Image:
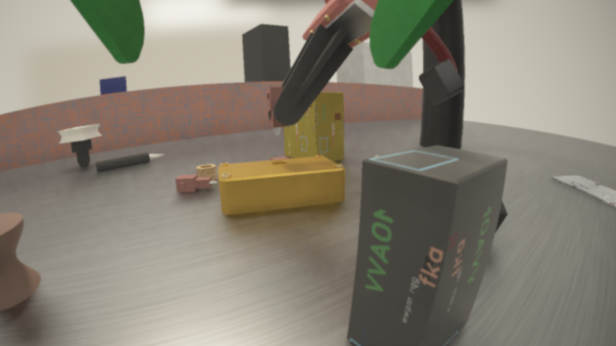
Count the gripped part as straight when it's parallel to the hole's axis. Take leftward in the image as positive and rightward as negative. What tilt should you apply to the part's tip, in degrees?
-3°
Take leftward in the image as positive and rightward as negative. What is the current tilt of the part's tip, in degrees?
3°
